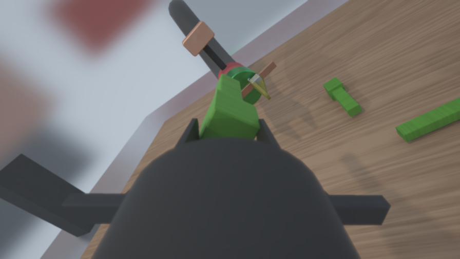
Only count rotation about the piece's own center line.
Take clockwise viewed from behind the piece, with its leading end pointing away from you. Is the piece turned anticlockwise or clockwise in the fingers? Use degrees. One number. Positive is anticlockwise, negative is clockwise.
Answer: -24

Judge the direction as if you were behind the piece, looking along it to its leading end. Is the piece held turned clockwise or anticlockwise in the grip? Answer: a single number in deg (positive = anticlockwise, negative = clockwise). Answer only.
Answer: -24

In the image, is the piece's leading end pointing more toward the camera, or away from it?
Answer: Away

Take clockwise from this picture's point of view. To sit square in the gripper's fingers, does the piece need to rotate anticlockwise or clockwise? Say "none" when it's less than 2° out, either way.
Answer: Anticlockwise
